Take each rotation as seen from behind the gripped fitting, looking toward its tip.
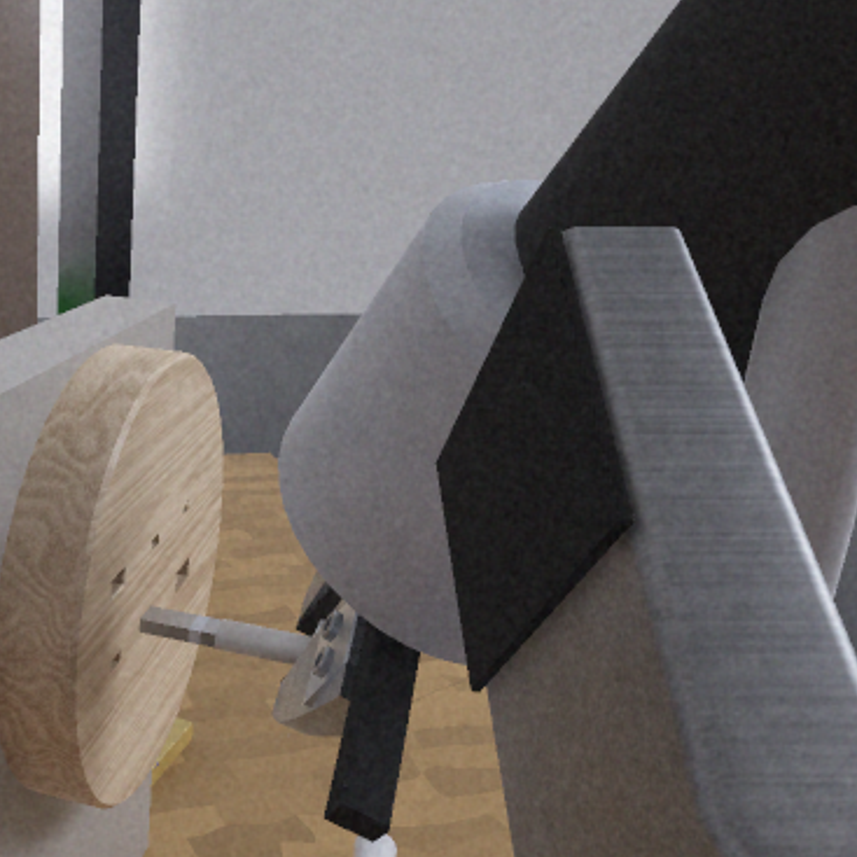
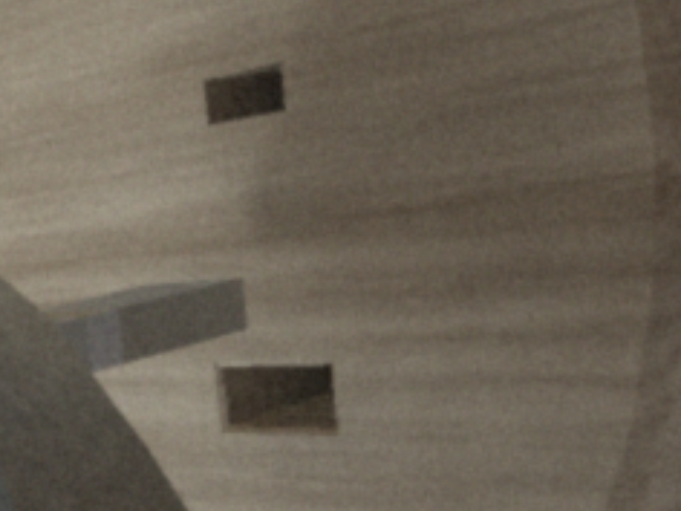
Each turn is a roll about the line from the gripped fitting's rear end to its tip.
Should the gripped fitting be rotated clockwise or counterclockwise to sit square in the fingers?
Counterclockwise
